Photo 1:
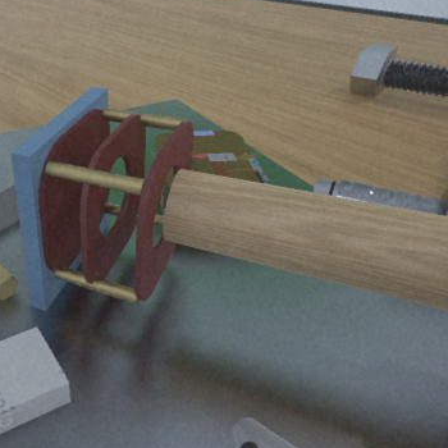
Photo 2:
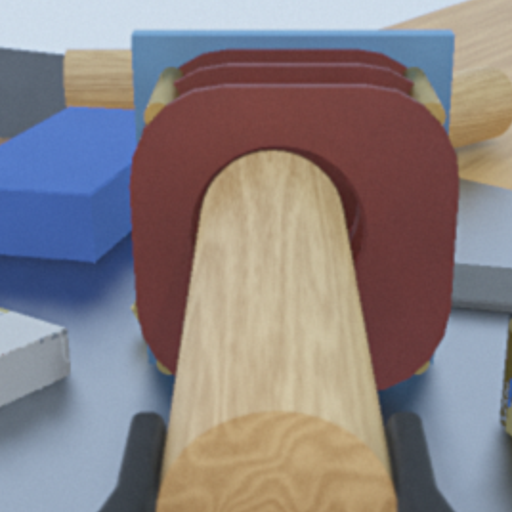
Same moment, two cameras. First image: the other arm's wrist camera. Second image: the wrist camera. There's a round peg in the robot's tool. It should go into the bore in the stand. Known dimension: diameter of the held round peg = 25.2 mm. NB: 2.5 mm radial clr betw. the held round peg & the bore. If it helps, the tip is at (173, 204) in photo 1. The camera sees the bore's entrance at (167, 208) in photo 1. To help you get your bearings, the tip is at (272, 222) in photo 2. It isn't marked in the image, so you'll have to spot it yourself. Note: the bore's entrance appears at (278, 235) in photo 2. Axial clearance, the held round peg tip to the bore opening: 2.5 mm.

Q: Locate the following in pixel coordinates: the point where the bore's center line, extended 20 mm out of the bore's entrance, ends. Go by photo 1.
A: (226, 221)
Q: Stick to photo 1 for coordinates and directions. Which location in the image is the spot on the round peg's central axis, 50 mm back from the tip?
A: (341, 240)
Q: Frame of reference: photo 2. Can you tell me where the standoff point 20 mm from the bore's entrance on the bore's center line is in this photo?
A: (279, 272)
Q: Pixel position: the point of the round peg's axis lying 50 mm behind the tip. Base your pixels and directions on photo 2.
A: (273, 328)
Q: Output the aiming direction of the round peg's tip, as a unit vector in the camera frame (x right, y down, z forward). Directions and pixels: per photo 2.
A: [-0.01, -0.49, 0.87]
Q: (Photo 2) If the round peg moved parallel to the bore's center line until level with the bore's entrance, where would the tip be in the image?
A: (272, 218)
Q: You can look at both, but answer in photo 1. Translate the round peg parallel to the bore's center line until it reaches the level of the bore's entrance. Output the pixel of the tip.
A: (166, 203)
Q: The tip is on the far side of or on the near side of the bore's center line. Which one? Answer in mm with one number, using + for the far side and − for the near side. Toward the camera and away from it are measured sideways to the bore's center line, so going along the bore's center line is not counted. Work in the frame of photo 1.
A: -2.7
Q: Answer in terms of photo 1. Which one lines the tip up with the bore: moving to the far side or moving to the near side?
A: far side
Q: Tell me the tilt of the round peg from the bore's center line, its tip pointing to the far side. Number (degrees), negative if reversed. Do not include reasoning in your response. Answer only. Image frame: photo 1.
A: 0
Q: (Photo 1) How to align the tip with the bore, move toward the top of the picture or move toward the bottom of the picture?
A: down
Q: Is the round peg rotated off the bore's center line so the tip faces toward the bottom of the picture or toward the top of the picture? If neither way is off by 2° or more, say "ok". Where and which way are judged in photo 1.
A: ok
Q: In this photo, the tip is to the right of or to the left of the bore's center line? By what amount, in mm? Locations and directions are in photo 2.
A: left, 1.2 mm
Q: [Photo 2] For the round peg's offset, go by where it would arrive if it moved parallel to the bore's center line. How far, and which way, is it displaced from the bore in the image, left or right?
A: 1.2 mm left
